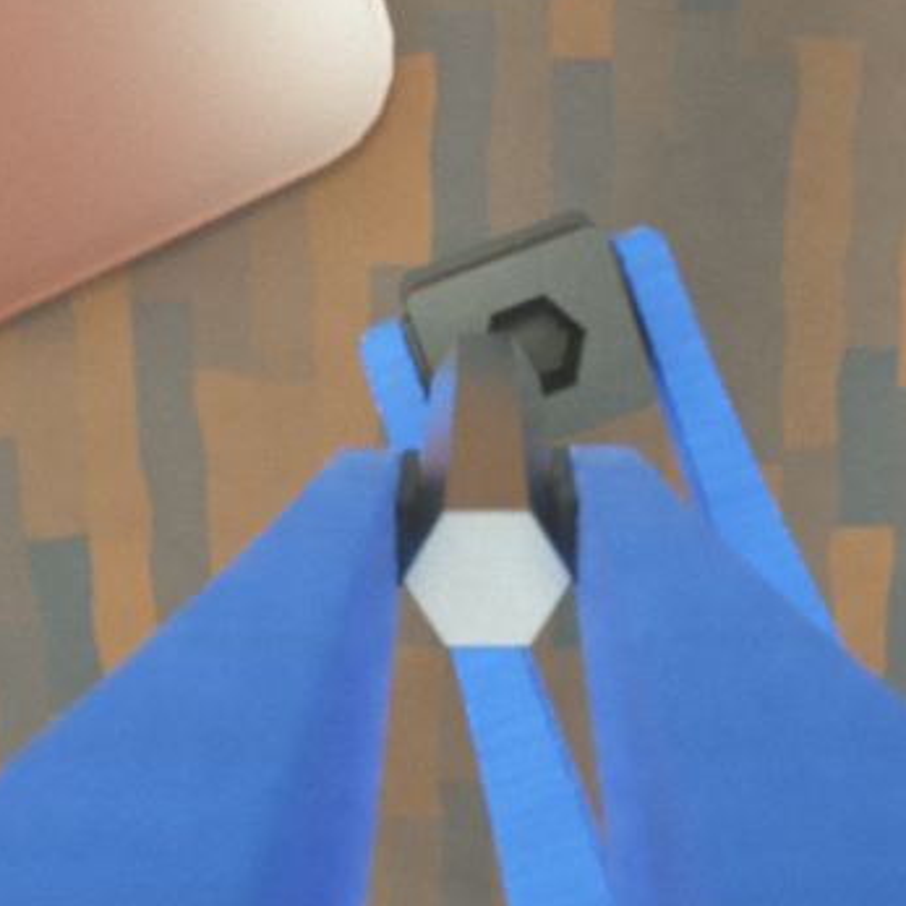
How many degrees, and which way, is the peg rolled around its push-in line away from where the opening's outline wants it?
20° clockwise.
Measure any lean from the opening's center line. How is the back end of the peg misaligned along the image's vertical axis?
Tilted down
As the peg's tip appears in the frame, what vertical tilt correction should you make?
Tip tilted down
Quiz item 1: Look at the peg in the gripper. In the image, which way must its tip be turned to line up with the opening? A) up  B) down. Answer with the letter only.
B
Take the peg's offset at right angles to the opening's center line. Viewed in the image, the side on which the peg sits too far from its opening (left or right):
Left
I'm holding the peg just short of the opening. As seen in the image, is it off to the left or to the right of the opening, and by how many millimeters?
To the left, 6.5 mm
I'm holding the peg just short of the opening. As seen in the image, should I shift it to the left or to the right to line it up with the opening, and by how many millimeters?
To the right, 6.5 mm
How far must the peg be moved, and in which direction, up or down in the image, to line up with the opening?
3.6 mm up
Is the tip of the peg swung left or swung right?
It's swung right.
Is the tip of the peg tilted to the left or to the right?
The tip is tilted to the right.
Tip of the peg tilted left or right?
Right
